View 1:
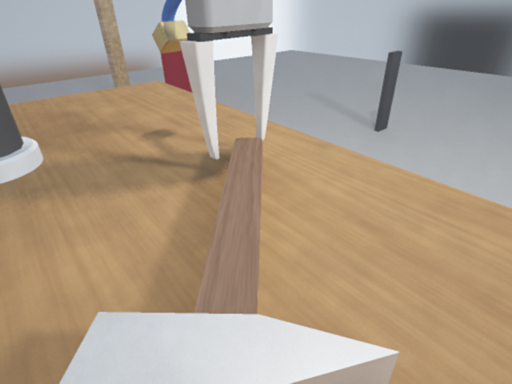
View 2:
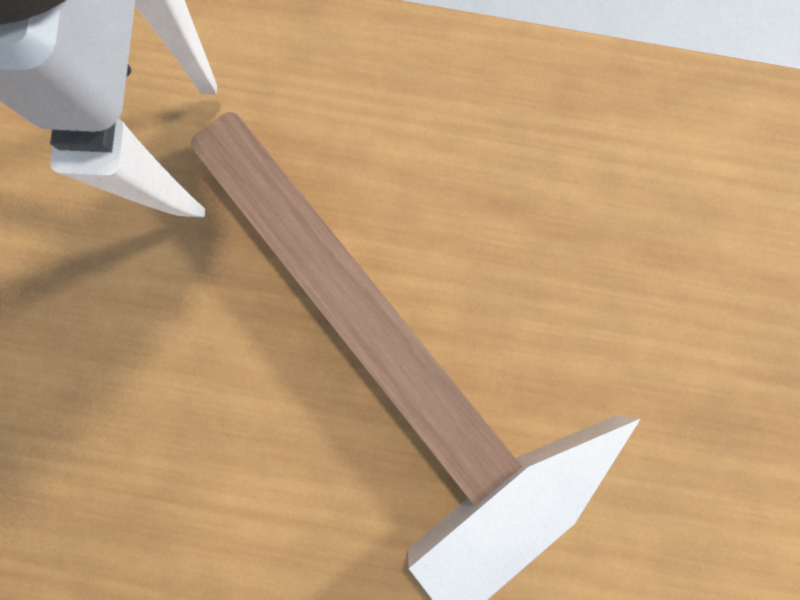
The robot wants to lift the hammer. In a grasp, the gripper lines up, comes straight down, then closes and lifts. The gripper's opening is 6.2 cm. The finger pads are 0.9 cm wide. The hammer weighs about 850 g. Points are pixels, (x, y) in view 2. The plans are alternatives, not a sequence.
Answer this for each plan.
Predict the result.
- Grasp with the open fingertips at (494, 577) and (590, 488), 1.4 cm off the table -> A finger hits the hammer on the way in.
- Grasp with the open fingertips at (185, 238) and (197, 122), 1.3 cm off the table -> A finger catches its edge, and pushes it aside.
